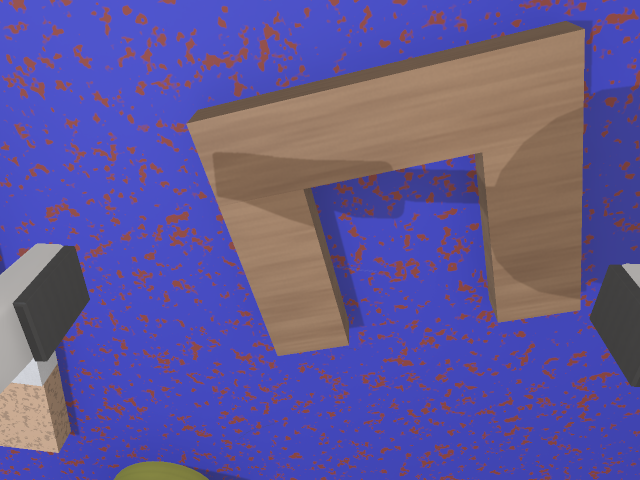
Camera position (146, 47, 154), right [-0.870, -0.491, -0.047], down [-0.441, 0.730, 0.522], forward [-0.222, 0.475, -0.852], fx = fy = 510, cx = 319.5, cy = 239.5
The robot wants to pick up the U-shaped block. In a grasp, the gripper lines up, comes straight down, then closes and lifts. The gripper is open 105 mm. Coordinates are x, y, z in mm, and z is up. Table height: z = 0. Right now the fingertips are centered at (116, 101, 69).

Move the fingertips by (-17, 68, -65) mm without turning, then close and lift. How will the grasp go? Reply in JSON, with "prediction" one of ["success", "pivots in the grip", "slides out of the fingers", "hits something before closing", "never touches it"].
{"prediction": "success"}

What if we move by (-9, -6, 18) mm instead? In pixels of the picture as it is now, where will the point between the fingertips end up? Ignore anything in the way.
(394, 340)

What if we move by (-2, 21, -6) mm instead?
(299, 333)

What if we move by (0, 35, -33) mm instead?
(277, 298)

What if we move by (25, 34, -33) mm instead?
(199, 258)

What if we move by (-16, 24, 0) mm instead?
(344, 381)

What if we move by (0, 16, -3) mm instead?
(300, 321)

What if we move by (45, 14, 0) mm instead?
(105, 233)
